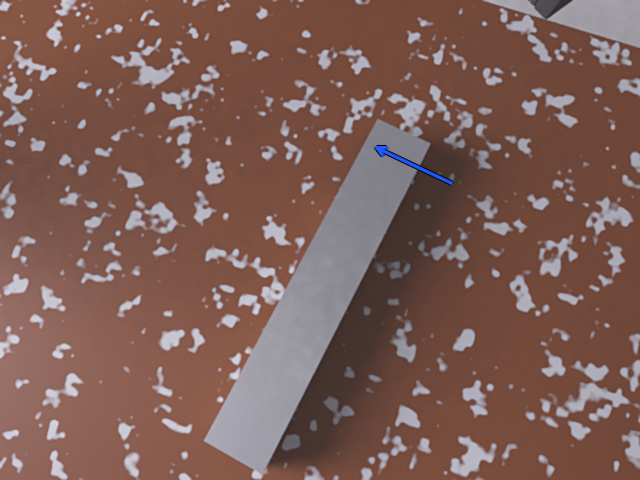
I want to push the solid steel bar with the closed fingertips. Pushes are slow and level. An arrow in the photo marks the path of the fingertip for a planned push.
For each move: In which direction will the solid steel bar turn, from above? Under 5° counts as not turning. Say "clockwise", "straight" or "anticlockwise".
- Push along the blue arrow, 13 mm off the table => anticlockwise
